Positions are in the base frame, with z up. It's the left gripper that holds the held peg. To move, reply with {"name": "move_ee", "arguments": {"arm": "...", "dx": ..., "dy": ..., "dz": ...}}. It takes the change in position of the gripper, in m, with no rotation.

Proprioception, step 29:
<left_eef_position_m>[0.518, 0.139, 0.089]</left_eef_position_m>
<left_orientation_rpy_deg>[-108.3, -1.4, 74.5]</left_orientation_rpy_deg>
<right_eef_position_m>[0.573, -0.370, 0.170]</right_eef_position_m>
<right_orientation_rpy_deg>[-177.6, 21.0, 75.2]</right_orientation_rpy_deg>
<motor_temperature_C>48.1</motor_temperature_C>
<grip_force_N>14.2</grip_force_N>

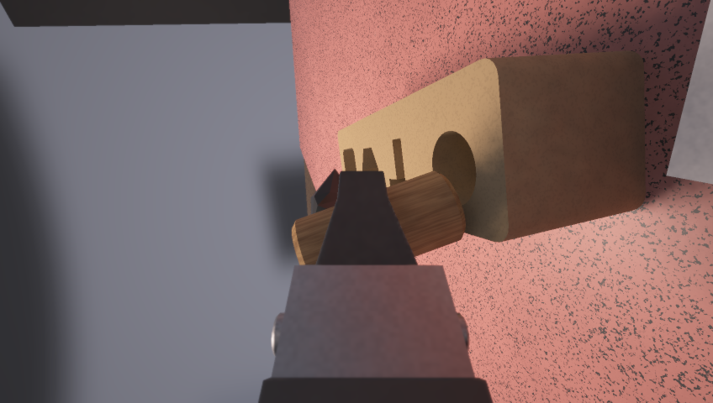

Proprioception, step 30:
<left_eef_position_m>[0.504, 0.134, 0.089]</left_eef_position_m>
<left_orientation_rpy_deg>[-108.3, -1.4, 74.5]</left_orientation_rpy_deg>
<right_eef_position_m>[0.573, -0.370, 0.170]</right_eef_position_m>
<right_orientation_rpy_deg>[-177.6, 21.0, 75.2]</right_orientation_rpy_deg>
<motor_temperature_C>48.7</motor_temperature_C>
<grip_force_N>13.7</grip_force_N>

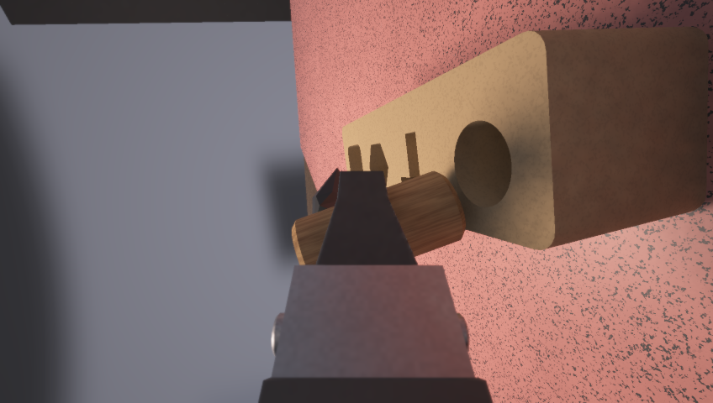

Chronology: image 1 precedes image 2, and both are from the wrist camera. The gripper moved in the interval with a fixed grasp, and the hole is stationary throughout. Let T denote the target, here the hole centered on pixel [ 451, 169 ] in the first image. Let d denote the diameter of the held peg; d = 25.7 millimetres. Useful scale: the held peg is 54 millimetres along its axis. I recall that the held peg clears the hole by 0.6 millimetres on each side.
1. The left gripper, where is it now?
[0.504, 0.134, 0.089]
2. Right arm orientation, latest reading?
[-177.6, 21.0, 75.2]
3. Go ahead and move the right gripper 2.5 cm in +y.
{"name": "move_ee", "arguments": {"arm": "right", "dx": 0.000, "dy": 0.025, "dz": 0.000}}
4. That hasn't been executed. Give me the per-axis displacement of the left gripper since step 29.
[-0.014, -0.005, 0.000]
